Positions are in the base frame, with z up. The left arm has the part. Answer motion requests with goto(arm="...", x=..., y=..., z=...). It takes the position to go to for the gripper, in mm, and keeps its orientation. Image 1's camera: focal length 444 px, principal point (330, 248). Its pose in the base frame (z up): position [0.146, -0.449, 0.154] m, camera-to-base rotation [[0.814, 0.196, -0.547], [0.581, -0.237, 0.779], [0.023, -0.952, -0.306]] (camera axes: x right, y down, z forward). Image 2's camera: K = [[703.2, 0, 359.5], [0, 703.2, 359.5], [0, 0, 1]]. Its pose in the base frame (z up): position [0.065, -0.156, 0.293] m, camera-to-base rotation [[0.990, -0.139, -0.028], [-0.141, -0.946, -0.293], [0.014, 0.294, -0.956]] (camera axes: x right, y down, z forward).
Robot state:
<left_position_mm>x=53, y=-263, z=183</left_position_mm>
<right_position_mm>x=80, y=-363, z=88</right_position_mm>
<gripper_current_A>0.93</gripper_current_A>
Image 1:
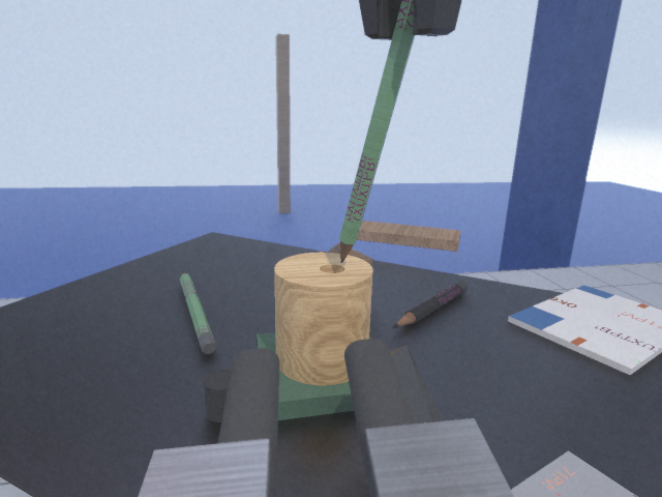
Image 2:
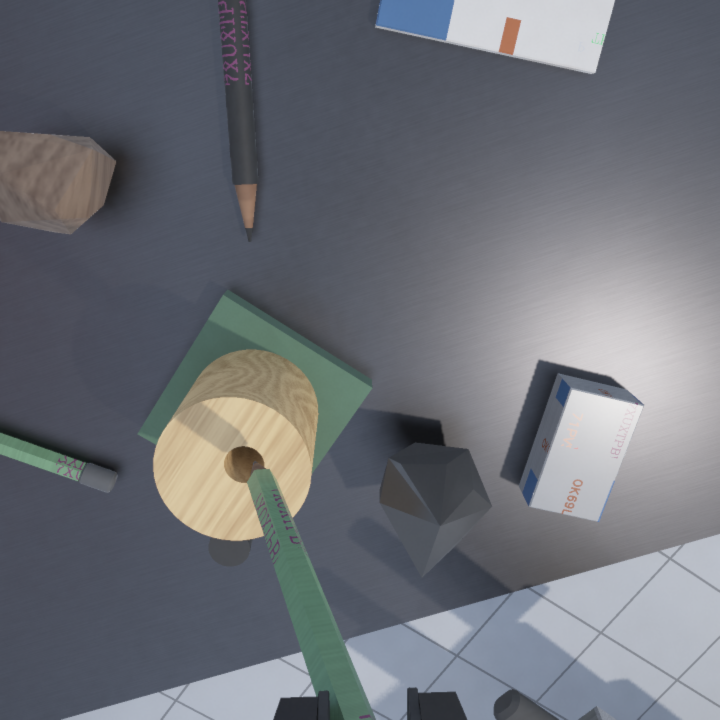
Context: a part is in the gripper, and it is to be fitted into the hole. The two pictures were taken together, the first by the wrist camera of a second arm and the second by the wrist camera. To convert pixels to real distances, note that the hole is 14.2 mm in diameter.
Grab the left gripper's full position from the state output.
x=53, y=-263, z=183
